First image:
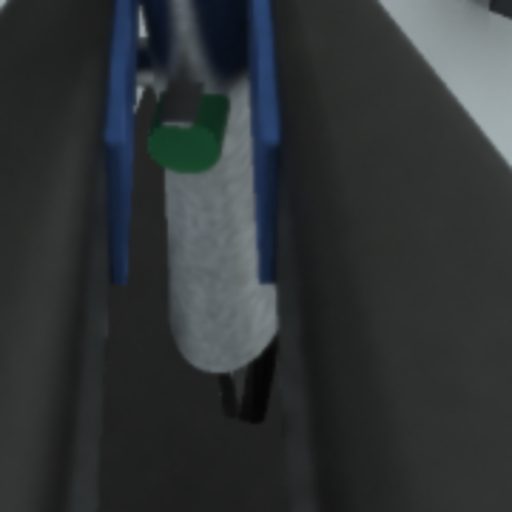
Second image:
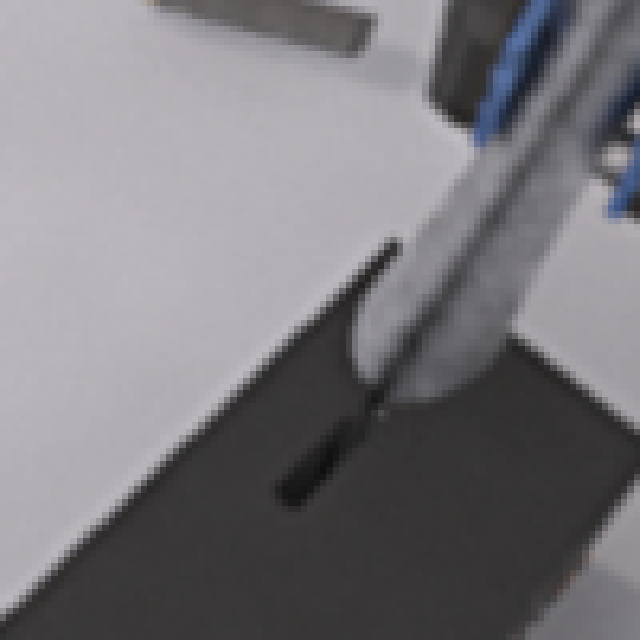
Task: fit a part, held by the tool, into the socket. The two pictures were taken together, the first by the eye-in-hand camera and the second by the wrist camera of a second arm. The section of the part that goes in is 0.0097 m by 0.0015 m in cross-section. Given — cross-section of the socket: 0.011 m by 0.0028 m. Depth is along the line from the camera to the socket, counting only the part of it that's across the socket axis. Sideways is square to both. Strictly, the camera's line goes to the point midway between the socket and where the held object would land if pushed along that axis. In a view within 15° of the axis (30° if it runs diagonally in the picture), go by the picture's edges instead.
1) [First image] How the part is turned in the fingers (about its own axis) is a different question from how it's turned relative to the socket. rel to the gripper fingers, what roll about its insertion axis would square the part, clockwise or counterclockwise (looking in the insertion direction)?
counterclockwise

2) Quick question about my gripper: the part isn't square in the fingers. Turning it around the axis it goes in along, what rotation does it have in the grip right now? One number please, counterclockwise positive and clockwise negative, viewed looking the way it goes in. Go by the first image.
-9.1°

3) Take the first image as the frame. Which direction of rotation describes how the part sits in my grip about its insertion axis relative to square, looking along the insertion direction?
Clockwise

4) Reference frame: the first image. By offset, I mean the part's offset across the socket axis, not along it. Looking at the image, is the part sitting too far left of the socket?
Yes

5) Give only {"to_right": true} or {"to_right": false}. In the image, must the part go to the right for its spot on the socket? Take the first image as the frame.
{"to_right": true}

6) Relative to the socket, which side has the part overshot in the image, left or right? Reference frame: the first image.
Left

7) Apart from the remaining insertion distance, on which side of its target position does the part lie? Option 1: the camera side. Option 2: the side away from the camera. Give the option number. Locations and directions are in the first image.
1

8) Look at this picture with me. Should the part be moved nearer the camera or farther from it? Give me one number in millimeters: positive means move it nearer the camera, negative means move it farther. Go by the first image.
-5.3 mm

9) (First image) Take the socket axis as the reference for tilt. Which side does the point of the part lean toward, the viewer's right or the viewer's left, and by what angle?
The viewer's right, 3.8°
